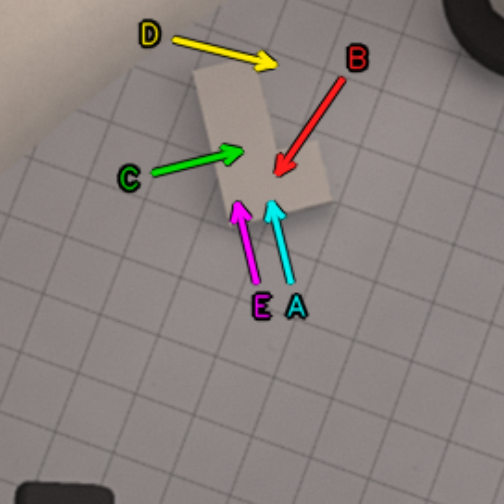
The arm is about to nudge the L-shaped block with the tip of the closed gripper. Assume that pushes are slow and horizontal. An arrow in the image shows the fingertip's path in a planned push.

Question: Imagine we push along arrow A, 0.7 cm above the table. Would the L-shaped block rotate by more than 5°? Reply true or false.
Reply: false
